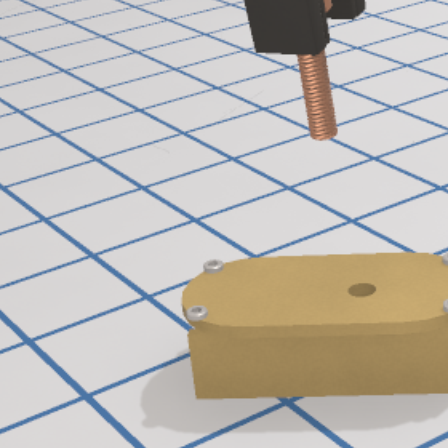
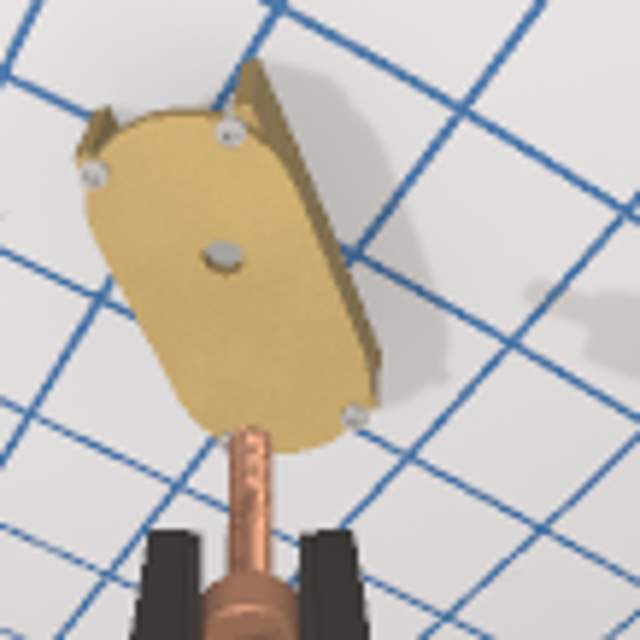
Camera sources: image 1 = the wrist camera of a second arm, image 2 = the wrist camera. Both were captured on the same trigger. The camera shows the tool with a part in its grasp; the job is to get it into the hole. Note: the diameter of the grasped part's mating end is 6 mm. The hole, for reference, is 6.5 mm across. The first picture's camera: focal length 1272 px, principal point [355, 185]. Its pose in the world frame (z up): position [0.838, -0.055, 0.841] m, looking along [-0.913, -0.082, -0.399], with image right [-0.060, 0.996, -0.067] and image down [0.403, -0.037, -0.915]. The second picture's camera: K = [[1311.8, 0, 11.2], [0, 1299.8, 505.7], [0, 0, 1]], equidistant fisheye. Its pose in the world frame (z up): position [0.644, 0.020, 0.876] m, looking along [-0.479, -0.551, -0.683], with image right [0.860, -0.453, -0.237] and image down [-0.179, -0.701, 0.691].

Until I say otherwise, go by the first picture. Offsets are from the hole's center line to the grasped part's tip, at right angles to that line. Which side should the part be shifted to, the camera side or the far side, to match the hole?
The far side, 6.5 mm.
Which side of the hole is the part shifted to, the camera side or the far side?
The camera side, 6.5 mm.
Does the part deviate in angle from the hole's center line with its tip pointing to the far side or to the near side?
far side
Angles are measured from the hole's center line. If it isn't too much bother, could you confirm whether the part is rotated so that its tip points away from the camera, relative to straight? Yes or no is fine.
Yes
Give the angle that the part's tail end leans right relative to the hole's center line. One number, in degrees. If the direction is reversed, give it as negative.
-4
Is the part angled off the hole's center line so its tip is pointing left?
no
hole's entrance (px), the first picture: [361, 289]
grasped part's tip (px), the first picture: [324, 134]
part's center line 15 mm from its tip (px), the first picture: [313, 69]
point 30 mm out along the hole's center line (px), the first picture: [353, 168]
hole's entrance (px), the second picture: [223, 257]
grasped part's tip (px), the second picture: [250, 441]
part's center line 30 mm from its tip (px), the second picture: [250, 614]
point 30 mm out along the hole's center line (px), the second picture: [199, 374]
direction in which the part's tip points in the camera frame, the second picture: [0.13, -0.71, 0.69]
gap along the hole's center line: 41.1 mm
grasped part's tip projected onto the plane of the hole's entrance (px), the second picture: [276, 271]
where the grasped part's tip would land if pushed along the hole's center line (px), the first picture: [338, 305]
